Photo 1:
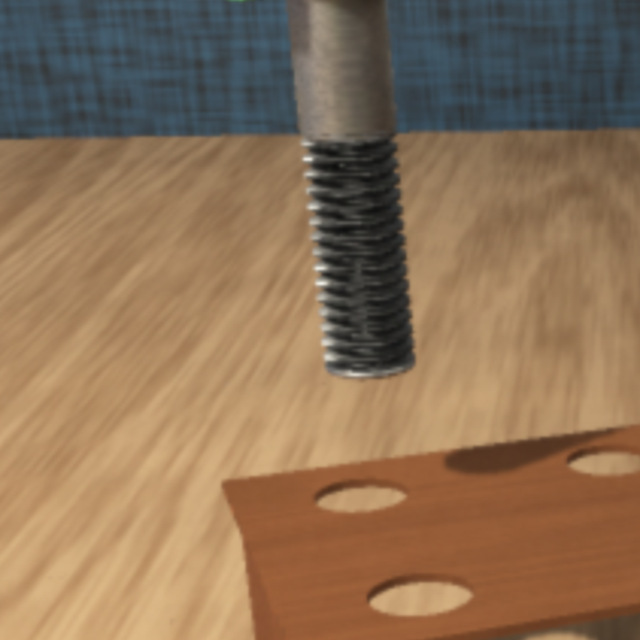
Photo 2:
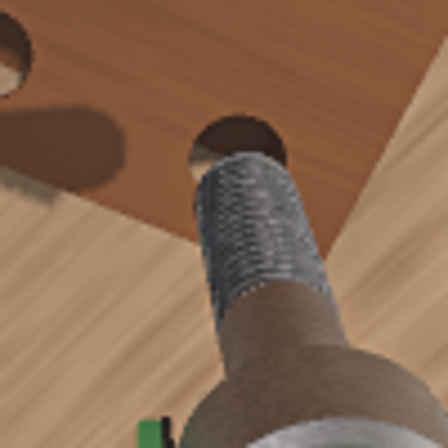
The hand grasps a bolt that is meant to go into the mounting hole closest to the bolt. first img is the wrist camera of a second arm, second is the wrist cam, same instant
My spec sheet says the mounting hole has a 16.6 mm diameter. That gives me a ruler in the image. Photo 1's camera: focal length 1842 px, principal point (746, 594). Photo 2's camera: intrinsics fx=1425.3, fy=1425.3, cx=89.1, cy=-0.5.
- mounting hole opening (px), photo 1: (361, 494)
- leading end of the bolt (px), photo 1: (370, 367)
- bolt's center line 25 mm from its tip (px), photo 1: (357, 222)
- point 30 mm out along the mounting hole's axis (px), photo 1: (344, 331)
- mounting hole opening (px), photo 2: (237, 160)
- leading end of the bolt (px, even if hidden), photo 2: (244, 197)
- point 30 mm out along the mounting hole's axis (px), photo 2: (259, 241)
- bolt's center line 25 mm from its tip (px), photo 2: (265, 276)
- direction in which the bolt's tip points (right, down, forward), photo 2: [-0.01, -0.30, 0.96]
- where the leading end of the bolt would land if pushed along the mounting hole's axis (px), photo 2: (228, 136)
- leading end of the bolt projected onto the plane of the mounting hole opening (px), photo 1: (383, 498)
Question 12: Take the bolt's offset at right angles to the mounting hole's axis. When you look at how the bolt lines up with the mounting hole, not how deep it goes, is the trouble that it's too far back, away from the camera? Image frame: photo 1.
No
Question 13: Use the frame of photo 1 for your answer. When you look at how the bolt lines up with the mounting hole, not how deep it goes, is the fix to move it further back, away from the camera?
Yes
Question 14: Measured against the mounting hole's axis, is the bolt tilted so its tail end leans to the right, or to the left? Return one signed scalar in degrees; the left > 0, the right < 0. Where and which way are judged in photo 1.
0
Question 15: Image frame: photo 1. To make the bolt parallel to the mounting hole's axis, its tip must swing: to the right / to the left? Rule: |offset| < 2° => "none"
none
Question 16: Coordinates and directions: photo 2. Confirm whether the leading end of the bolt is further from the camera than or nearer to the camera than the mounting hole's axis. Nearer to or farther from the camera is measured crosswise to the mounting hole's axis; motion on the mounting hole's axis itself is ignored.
nearer
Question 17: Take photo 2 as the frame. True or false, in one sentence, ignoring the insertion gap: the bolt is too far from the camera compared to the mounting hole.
False, it is not too far from the camera.
